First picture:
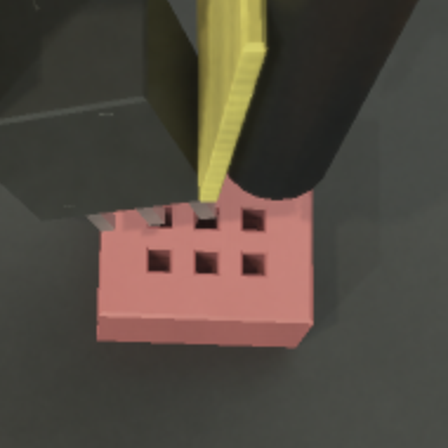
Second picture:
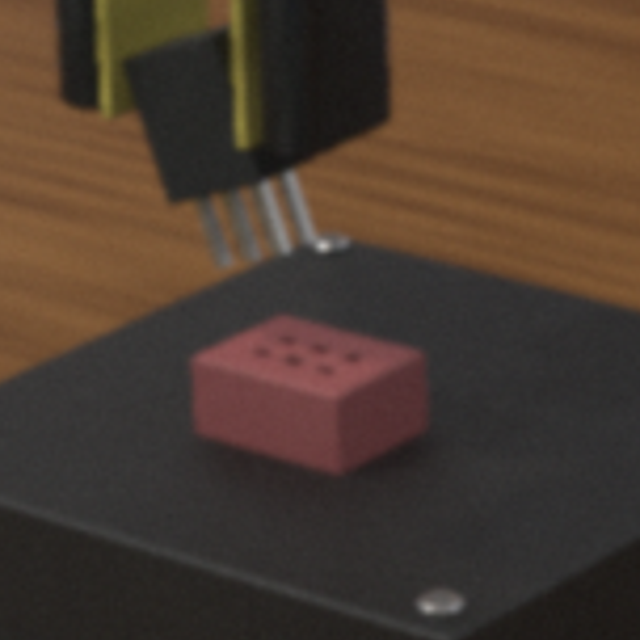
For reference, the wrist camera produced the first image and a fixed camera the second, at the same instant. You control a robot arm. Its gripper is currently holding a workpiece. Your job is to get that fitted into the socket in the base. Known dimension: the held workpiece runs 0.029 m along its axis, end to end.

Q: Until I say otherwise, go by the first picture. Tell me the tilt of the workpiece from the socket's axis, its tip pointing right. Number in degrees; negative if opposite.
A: 21

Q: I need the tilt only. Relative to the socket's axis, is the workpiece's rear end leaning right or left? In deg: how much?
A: Left, 21°

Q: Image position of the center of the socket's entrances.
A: (207, 239)

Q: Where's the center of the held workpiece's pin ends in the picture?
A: (157, 193)

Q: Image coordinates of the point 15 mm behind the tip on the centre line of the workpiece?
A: (105, 127)

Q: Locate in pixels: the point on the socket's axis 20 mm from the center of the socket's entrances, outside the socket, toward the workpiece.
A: (232, 163)

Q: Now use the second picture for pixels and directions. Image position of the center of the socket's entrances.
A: (308, 353)

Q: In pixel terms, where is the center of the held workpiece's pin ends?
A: (266, 254)

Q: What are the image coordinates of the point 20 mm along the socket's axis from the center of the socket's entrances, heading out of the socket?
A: (302, 203)

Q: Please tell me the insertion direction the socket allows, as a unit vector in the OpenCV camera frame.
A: [0.06, 0.97, 0.23]

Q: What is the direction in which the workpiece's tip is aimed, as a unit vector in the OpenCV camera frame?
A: [0.31, 0.95, -0.04]

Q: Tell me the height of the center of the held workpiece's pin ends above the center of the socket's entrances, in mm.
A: 11.8 mm

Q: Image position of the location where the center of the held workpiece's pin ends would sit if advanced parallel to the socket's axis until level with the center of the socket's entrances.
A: (269, 342)

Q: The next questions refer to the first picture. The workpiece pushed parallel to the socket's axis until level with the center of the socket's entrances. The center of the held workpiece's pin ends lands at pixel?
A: (149, 235)

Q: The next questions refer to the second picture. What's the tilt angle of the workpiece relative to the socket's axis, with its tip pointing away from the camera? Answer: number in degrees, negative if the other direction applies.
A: -14

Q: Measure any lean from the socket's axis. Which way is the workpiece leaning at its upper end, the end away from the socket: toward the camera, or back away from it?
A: Back away from it
